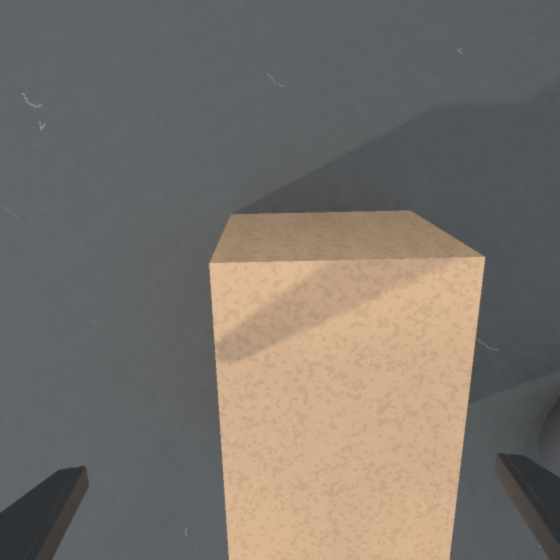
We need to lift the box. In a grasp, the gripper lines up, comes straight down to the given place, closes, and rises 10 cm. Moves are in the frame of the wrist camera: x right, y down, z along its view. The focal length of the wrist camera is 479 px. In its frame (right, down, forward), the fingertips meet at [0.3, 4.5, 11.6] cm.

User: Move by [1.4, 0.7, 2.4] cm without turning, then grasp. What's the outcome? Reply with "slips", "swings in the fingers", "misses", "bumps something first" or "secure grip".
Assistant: misses
